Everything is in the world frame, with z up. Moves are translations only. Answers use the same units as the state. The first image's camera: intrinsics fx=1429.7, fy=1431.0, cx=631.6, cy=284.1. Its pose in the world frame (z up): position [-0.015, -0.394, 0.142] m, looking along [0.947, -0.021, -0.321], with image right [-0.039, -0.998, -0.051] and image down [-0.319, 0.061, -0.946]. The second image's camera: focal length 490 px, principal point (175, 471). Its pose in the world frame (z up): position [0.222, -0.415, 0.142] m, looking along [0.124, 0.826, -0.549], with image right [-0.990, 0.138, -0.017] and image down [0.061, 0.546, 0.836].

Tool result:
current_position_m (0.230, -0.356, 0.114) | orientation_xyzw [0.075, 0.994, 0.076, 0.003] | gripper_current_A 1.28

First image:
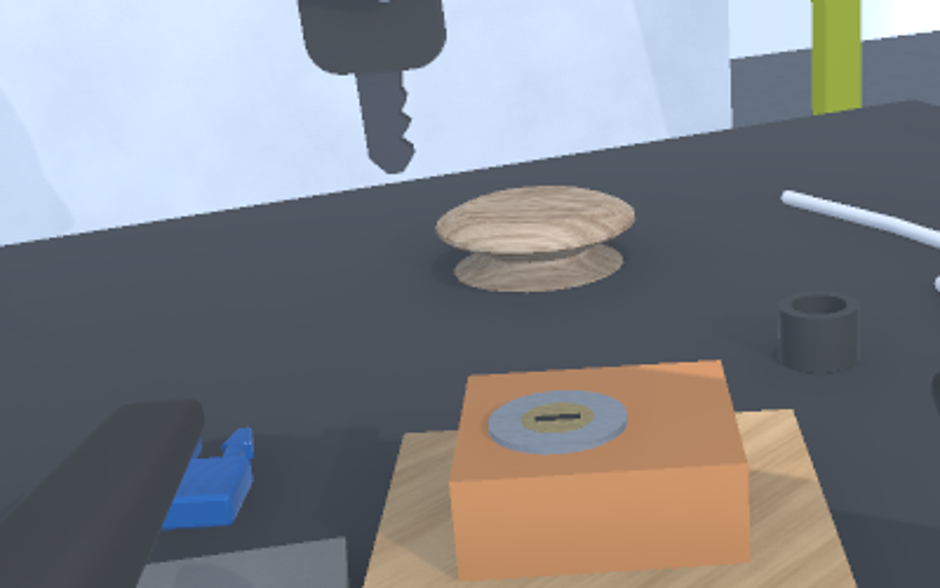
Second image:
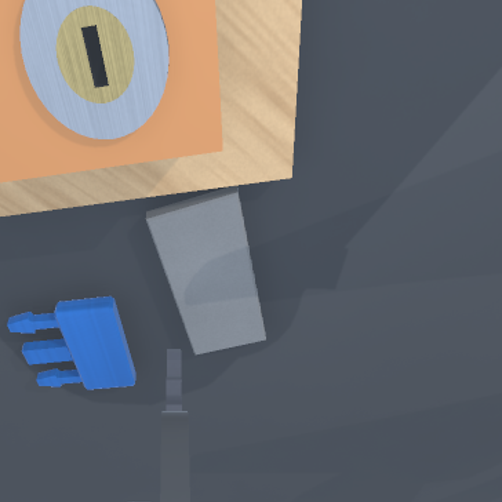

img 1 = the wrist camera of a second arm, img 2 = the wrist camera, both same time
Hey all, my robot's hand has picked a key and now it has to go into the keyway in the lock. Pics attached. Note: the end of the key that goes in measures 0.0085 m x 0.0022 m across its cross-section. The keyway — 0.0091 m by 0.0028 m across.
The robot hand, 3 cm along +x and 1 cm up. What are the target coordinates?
(0.260, -0.356, 0.124)

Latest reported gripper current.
1.28 A

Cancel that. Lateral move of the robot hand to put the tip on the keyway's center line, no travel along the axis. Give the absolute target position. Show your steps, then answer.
Now at (0.230, -0.356, 0.114)
Move by (0.012, -0.025, 0.000)
x: 0.230 + 0.012 = 0.242
y: -0.356 - 0.025 = -0.381
z: 0.114 + 0.000 = 0.114
Final answer: (0.242, -0.381, 0.114)
